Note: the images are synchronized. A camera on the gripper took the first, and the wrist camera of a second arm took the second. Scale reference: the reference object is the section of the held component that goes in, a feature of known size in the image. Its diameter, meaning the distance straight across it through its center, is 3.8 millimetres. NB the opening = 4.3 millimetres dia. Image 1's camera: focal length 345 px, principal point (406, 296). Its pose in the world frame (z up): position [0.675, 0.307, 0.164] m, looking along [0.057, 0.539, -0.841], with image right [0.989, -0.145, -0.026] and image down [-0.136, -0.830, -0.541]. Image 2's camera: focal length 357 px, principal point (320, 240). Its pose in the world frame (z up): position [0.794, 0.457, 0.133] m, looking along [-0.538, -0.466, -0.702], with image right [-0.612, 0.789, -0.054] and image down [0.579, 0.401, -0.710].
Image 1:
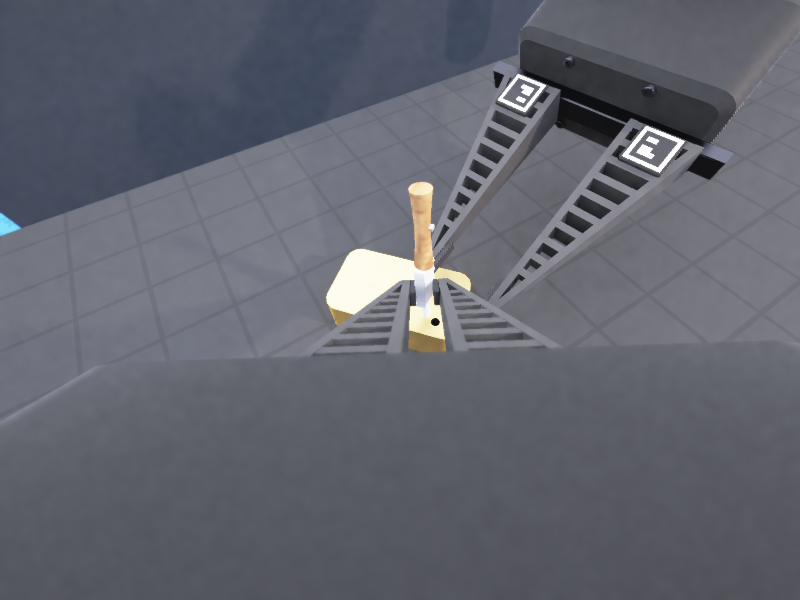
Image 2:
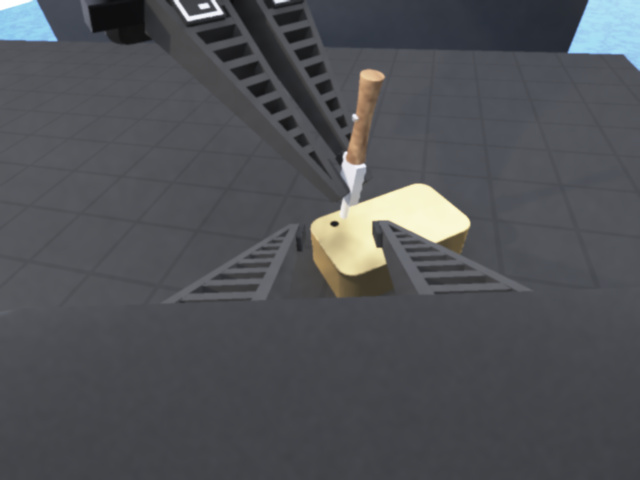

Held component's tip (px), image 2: (343, 216)
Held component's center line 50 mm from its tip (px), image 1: (422, 226)
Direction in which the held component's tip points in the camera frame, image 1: [0.07, 0.67, 0.74]
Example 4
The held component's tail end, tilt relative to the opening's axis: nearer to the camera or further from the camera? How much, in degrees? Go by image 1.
Further, 9°
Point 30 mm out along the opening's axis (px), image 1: (438, 285)
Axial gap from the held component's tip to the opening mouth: 3 mm
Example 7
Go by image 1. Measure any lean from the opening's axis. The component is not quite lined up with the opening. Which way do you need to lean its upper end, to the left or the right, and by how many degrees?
To the right, 3°
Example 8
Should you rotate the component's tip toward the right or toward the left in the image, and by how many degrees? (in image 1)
Toward the left, 3°
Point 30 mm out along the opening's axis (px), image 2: (332, 168)
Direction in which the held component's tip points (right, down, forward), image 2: [-0.09, 0.65, 0.76]
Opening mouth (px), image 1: (435, 322)
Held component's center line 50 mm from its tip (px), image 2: (363, 117)
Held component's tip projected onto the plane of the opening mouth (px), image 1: (426, 318)
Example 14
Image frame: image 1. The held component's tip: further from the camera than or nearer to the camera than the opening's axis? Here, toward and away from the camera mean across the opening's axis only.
Further
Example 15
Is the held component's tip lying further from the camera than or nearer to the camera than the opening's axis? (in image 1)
Further
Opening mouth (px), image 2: (334, 223)
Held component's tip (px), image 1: (426, 315)
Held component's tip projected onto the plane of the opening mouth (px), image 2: (343, 221)
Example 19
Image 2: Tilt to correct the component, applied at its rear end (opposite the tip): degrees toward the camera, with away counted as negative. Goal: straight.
-5°
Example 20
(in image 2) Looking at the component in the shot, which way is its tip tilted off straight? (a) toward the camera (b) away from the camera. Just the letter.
b
